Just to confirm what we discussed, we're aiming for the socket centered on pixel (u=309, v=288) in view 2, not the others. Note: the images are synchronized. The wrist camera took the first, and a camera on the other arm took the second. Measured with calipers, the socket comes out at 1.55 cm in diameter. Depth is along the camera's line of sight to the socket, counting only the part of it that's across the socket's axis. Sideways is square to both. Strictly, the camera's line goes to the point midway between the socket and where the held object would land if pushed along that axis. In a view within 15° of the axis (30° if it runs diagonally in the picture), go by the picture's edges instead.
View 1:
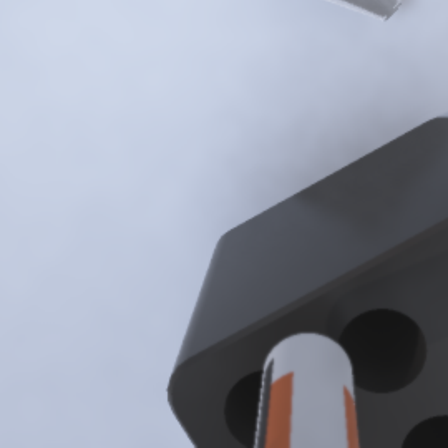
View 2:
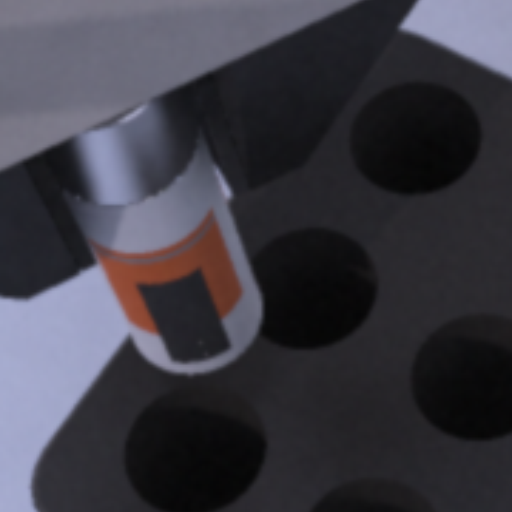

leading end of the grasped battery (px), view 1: (307, 373)
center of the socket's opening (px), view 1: (381, 351)
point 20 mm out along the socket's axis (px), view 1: (396, 438)
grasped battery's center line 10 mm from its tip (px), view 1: (307, 417)
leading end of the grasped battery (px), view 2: (196, 315)
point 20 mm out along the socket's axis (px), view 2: (281, 199)
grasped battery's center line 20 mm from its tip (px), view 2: (158, 225)
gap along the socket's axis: 6 mm
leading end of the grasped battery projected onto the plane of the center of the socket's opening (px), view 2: (207, 339)
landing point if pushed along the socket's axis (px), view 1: (308, 350)
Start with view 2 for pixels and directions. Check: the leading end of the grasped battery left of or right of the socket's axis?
left
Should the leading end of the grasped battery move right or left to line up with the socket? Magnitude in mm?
13 mm right
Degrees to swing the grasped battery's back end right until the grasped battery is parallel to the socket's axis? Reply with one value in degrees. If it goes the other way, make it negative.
-0.3
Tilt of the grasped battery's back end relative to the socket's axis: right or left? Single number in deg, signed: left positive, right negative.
-0.3
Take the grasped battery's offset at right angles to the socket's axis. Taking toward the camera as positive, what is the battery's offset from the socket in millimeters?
2 mm
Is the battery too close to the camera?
Yes.
